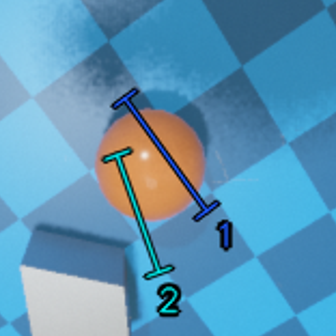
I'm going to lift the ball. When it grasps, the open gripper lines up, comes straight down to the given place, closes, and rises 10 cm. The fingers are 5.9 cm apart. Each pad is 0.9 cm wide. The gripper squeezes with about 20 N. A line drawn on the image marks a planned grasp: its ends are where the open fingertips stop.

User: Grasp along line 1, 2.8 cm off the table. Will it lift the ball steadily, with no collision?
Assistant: Yes.
